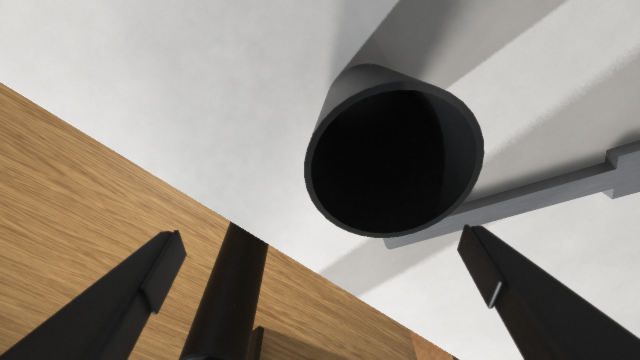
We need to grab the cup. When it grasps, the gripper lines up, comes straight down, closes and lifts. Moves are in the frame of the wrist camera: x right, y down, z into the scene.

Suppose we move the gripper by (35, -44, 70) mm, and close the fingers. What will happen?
It's held firmly, and lifts cleanly.
